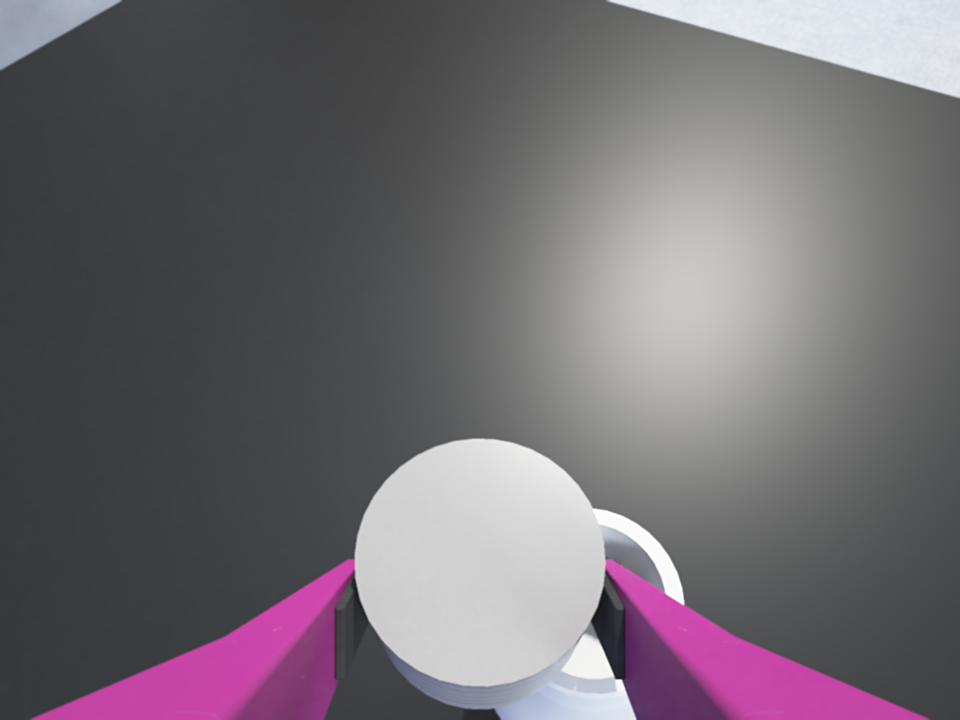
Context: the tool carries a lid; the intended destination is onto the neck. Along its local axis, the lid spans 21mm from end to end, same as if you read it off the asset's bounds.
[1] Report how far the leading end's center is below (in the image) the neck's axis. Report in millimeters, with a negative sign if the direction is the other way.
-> -0.8
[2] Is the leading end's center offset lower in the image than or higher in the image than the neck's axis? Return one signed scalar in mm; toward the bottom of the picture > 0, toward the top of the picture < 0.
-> -0.8
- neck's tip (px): (589, 595)
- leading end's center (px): (480, 590)
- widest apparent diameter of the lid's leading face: 218 px
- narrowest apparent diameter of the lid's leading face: 212 px
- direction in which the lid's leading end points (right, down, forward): [0.00, 0.58, 0.81]
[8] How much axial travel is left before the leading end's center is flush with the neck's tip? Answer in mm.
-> Unclear from nearly end-on: probably 0 to 13 mm. A side view would settle it.
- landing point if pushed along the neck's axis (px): (481, 593)
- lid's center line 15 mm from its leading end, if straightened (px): (470, 565)
